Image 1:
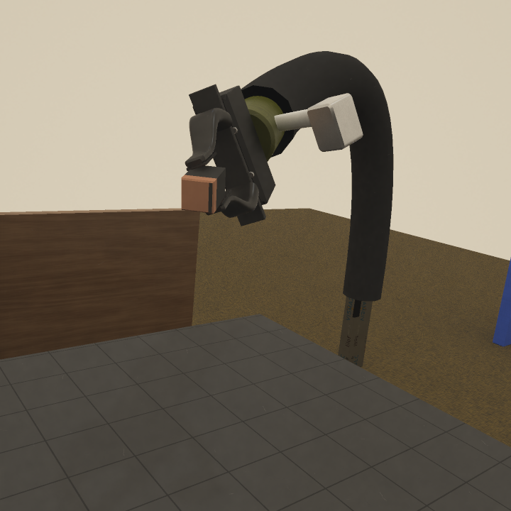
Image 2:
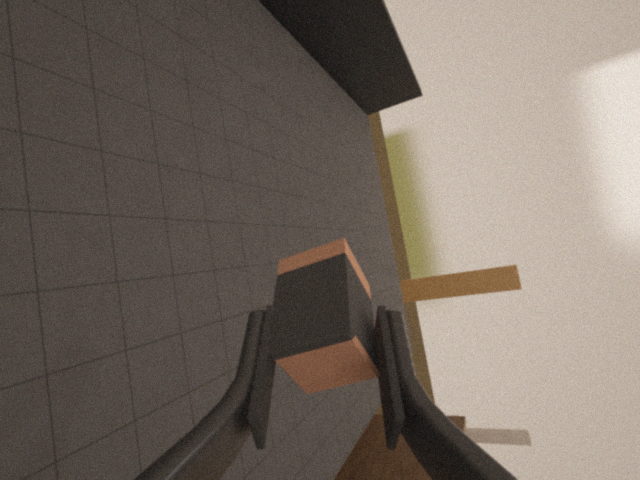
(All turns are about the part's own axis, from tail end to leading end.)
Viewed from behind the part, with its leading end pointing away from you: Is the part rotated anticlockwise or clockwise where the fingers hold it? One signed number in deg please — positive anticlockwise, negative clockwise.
24
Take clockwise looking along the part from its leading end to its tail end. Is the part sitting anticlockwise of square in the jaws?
No
